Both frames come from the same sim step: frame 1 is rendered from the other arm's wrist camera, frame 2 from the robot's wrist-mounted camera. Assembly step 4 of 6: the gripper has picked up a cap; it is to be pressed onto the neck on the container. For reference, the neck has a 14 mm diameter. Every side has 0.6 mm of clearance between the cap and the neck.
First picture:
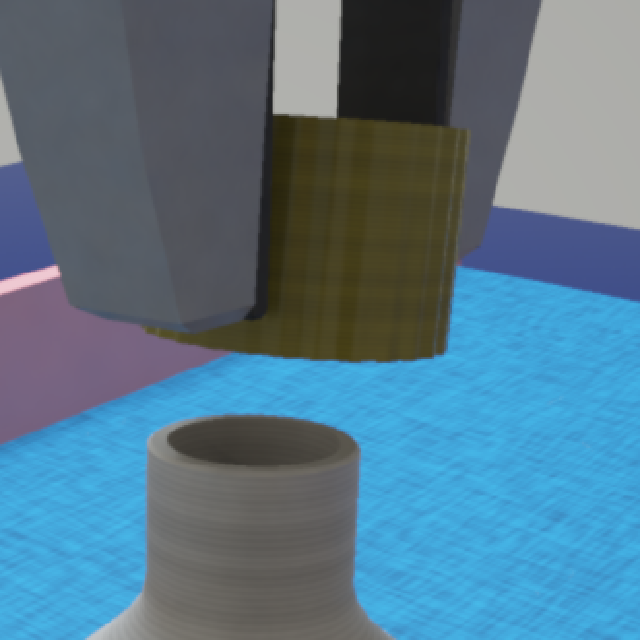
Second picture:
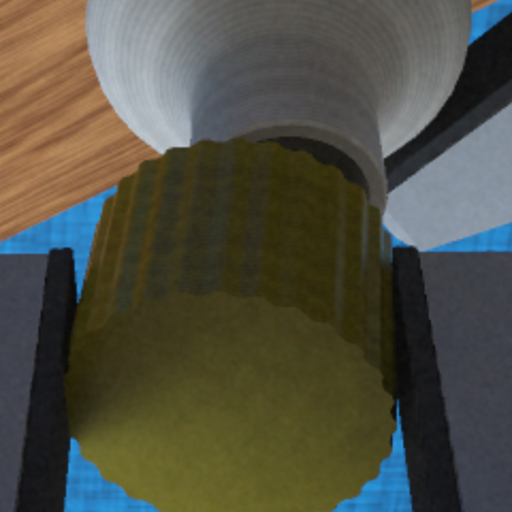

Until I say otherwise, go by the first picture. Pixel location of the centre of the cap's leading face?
(292, 336)
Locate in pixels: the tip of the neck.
(253, 440)
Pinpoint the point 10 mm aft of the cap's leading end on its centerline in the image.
(305, 183)
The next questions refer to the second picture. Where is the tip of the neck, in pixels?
(288, 200)
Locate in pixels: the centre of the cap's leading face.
(242, 256)
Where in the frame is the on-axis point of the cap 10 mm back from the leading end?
(230, 366)
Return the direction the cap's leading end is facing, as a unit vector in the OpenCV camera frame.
[0.15, -0.54, 0.83]
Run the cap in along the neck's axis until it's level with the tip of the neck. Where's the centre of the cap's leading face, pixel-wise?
(240, 193)
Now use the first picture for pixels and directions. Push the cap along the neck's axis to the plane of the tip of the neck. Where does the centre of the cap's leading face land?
(289, 431)
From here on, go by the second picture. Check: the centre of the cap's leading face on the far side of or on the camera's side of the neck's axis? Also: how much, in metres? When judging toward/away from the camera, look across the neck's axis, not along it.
0.0008 m to the camera's side
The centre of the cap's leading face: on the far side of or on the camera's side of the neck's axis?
Camera's side
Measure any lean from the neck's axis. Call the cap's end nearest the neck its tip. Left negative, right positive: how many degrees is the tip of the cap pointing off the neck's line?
5°
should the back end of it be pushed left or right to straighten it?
right
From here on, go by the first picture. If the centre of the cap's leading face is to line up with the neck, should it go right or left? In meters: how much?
0.0023 m left
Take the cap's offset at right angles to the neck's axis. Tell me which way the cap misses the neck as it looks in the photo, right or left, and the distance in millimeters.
Right, 2.3 millimeters
